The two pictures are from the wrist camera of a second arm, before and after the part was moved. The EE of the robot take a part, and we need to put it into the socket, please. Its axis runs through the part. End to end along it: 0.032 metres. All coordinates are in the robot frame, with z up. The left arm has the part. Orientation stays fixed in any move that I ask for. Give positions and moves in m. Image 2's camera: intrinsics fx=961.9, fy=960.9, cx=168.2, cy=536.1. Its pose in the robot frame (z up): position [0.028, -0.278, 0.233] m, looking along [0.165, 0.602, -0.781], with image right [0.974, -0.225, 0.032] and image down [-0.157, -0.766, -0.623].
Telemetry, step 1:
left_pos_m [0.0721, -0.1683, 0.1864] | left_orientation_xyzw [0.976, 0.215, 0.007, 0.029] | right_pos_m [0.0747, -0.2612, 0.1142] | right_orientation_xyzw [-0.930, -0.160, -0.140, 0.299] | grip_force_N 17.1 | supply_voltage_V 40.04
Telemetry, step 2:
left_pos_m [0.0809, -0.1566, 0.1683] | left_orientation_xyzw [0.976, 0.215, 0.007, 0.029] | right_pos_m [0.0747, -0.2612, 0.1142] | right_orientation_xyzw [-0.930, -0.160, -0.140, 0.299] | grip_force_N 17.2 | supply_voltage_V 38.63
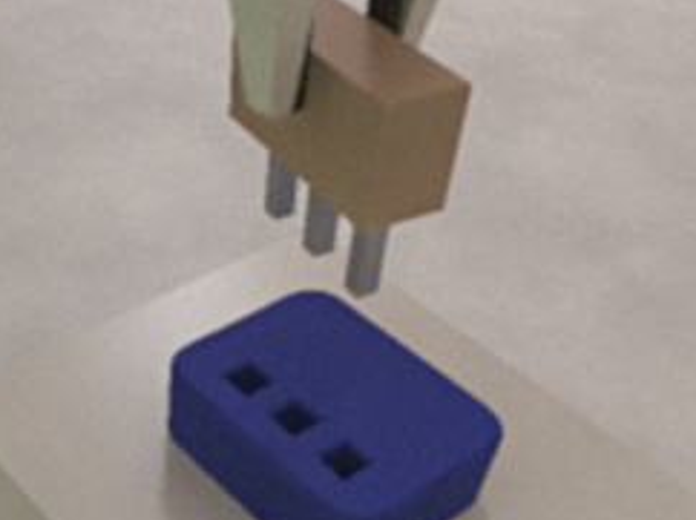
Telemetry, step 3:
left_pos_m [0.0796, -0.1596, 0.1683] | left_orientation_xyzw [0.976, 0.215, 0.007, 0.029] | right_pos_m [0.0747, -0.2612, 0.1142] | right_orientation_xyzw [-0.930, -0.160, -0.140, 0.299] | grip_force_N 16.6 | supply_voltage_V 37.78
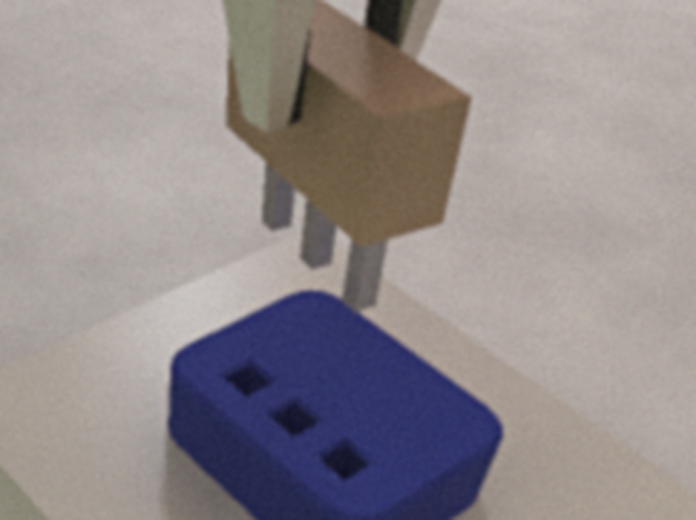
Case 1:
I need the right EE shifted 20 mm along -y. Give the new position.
[0.0747, -0.2812, 0.1142]
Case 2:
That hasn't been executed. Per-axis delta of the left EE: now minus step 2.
[-0.0013, -0.0030, 0.0000]
